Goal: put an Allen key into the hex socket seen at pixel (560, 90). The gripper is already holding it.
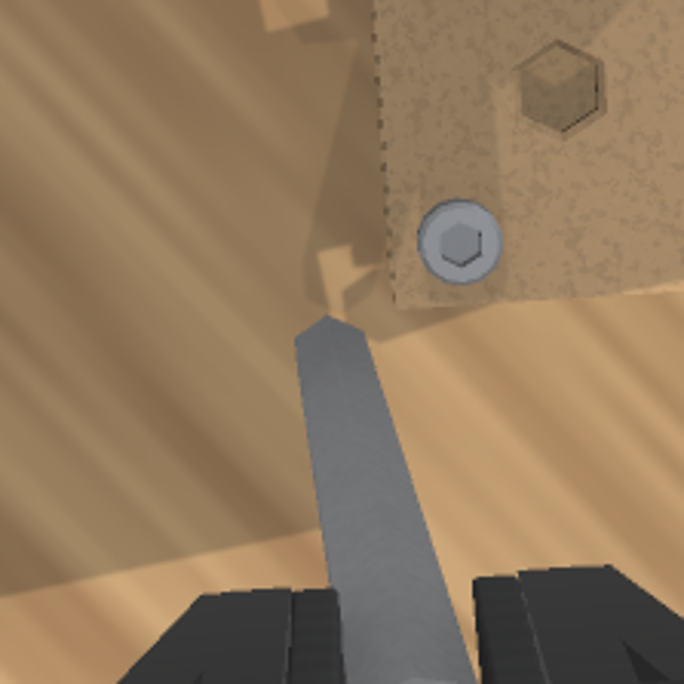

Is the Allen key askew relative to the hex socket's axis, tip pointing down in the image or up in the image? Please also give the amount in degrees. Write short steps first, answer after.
Tip at [330, 352]
50 mm back along its center line: [383, 581]
If it were straight, that would be at [343, 603]
The difference has a component of 22.1 px up in the image
At about 17.78 px/mm, that's 22.1 / 17.78 = 1.2 mm
Its rear end leans asin(1.2 / 50) = 1° that way, so its tip points down in the image
Answer: Down, 1 degree

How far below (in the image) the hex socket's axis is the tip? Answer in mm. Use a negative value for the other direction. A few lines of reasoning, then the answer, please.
Tip at [330, 352], hex socket at [560, 90]
Gap along the axis ≈ 0.3 mm
Pushed straight in, it lands at [330, 351]
Its miss has a component of 263.2 px down in the image
Scale that way ≈ 12.04 px/mm
Offset = 263.2 / 12.04 = 21.9 mm
Answer: 21.9

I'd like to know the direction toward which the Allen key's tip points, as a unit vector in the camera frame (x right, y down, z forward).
[0.01, -0.08, 1.00]
